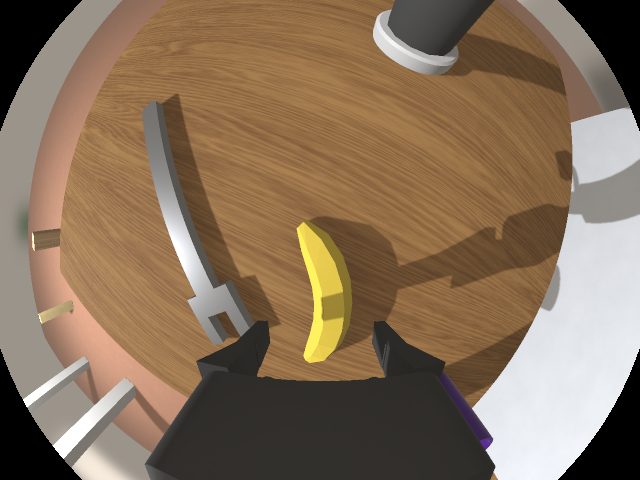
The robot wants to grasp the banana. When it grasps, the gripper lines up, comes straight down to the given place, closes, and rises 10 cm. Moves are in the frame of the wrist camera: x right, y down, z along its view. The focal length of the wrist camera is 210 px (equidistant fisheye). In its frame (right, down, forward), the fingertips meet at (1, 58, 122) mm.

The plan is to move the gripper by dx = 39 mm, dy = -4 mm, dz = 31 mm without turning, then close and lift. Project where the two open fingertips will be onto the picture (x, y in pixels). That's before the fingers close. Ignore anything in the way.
(328, 311) and (409, 307)

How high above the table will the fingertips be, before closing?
11 mm

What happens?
A finger hits the banana on the way in.
